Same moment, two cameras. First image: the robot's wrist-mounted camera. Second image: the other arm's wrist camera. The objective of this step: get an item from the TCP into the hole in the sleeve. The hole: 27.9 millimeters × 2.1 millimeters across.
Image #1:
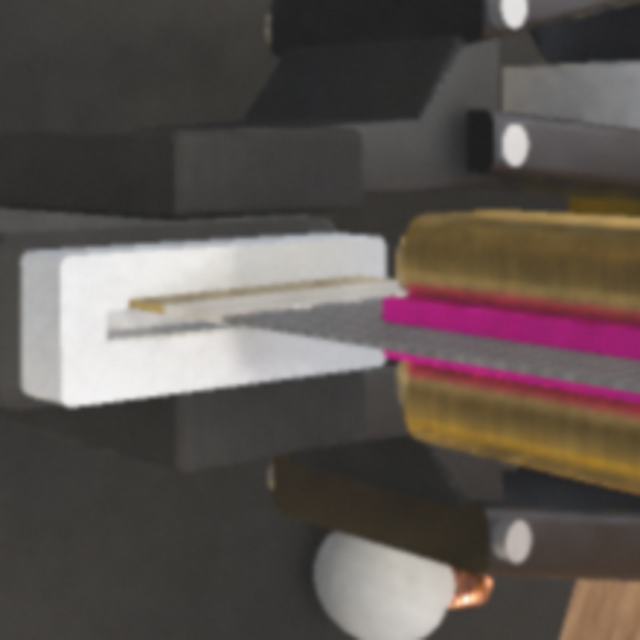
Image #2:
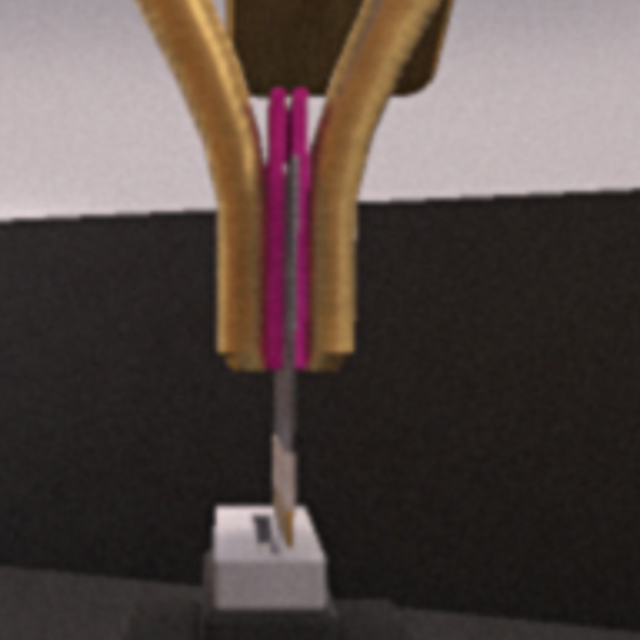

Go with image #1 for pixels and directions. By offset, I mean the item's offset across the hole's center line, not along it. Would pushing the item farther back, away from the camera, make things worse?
Yes

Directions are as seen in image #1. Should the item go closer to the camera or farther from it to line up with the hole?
Closer

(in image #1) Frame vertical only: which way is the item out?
Toward the top
